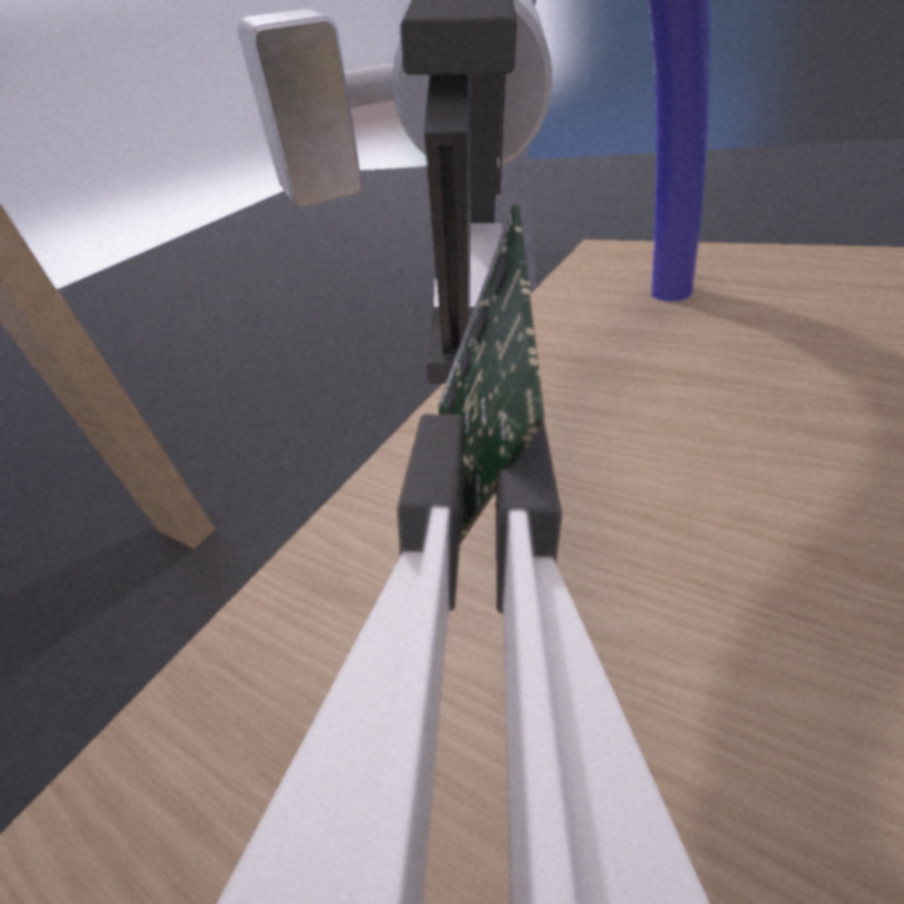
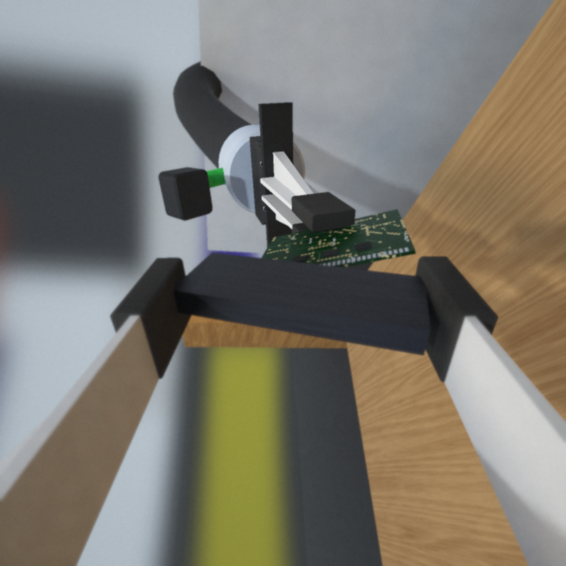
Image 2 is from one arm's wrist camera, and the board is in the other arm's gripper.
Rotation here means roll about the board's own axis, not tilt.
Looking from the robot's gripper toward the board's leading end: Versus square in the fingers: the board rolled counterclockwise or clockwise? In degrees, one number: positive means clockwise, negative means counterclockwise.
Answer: 16
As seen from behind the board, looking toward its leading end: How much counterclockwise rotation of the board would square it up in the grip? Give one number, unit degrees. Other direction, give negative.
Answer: 16
